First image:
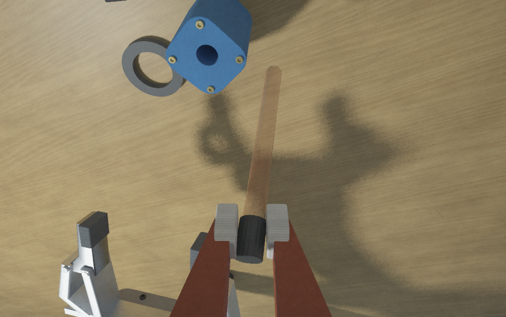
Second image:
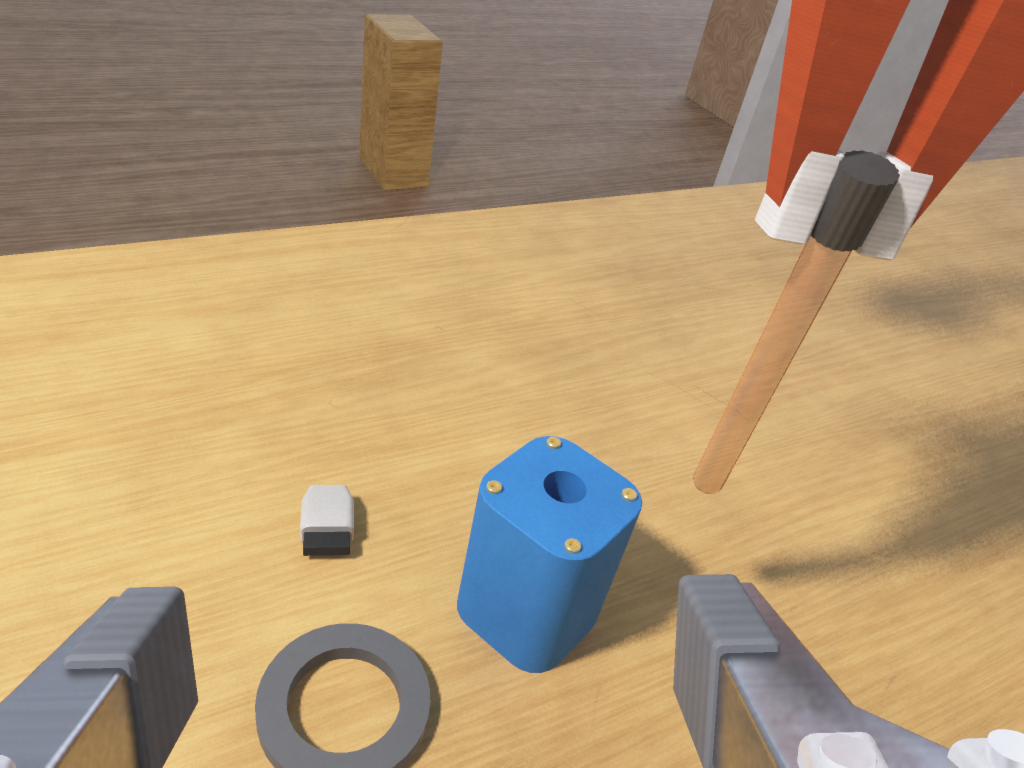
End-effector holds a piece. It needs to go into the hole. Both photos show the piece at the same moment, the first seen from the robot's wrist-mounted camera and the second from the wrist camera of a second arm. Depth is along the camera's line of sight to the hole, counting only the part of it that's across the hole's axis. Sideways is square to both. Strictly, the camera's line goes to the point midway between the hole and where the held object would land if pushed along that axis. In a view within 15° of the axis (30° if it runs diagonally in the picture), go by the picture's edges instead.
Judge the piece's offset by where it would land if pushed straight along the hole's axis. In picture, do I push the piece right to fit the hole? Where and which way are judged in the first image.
No

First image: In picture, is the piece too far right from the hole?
Yes

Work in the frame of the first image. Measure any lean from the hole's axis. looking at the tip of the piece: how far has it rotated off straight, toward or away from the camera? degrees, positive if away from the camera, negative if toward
-11°

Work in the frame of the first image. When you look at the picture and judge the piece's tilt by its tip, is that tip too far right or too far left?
The tip is too far right.
